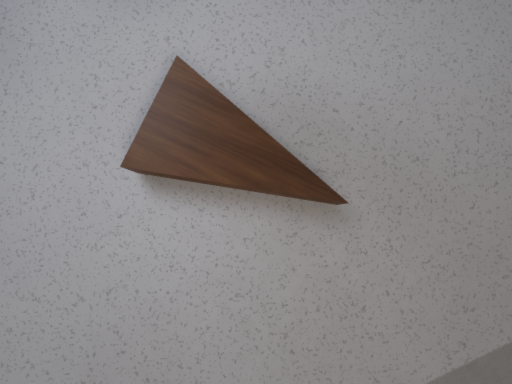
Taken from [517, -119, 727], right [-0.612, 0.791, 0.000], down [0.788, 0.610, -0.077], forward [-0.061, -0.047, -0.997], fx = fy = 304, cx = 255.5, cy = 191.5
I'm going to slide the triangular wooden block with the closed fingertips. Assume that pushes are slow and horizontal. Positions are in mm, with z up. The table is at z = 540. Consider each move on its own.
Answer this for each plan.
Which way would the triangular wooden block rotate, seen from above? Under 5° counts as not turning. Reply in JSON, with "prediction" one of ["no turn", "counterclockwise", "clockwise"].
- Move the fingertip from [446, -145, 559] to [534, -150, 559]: {"prediction": "clockwise"}
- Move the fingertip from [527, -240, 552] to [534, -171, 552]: {"prediction": "counterclockwise"}
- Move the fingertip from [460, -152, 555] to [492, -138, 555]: {"prediction": "clockwise"}
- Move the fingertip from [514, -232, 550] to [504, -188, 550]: {"prediction": "no turn"}
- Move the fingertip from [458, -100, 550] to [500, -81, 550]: {"prediction": "clockwise"}
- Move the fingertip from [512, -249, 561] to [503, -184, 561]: {"prediction": "no turn"}
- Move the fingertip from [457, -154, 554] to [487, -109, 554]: {"prediction": "clockwise"}
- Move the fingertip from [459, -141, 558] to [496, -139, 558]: {"prediction": "clockwise"}
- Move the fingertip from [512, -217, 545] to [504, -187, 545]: {"prediction": "no turn"}
